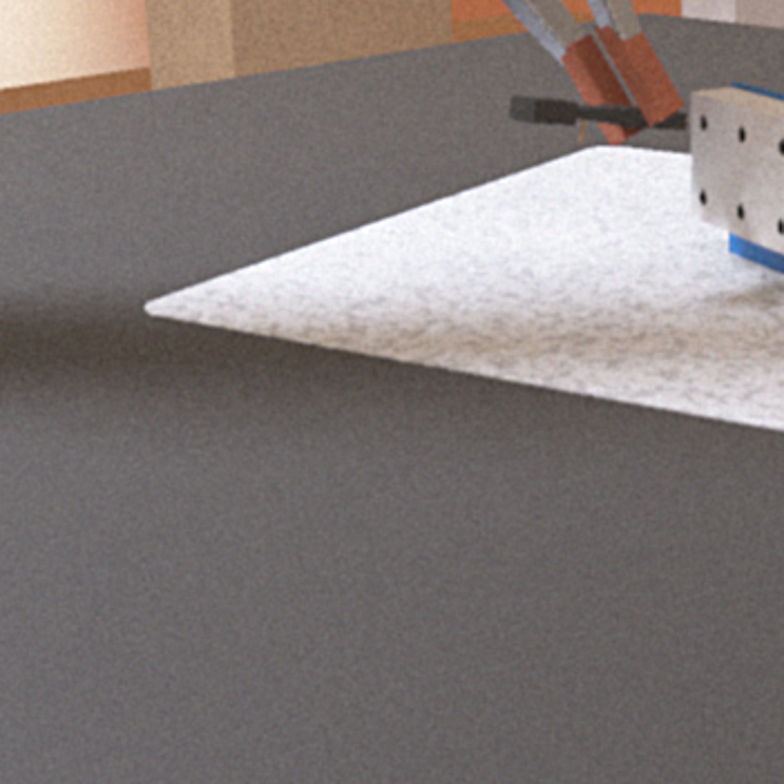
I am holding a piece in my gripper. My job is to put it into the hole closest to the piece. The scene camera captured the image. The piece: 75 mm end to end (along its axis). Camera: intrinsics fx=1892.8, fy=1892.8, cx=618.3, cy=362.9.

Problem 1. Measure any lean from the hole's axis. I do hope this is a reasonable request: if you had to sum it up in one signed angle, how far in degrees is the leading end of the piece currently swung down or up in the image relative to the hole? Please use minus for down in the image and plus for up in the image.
-7°

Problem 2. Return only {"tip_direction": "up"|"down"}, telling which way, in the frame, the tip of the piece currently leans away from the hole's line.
{"tip_direction": "down"}

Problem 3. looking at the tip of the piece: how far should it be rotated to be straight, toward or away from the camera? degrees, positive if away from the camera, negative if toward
-14°

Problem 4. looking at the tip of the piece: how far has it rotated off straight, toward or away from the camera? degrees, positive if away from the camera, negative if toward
+14°

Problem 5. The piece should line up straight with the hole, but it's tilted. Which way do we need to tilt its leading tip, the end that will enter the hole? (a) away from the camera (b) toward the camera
b

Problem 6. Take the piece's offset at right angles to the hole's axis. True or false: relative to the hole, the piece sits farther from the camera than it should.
True

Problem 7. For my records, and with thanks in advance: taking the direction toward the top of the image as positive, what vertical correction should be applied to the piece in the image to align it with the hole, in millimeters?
-1.5 mm
